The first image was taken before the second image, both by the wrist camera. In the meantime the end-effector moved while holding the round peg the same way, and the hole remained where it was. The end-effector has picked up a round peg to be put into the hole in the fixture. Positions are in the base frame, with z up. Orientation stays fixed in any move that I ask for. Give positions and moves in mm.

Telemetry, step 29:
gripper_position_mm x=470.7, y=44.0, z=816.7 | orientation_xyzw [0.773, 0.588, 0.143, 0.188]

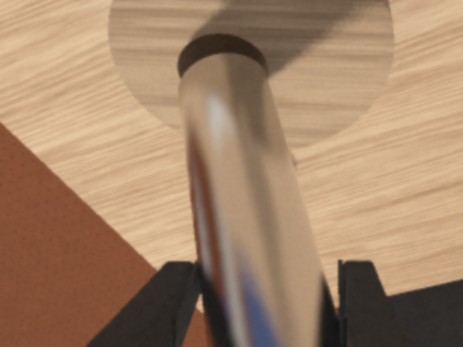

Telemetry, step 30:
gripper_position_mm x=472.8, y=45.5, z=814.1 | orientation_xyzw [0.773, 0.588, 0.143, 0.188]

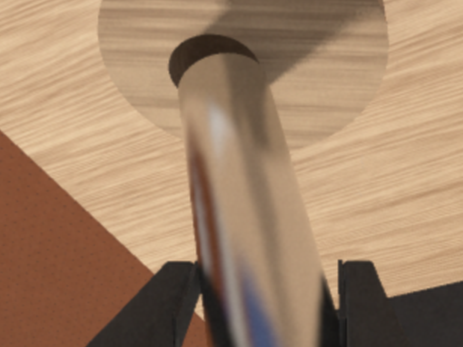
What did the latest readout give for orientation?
[0.773, 0.588, 0.143, 0.188]

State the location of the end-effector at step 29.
x=470.7, y=44.0, z=816.7

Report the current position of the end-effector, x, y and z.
x=472.8, y=45.5, z=814.1

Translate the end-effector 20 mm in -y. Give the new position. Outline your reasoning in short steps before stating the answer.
Now at x=472.8, y=45.5, z=814.1
Move by x=0.0, y=-20.0, z=0.0
x: 472.8 + 0.0 = 472.8
y: 45.5 - 20.0 = 25.5
z: 814.1 + 0.0 = 814.1
Final answer: x=472.8, y=25.5, z=814.1

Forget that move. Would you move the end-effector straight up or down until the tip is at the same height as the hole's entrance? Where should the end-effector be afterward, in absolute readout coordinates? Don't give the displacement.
x=472.8, y=45.5, z=806.1
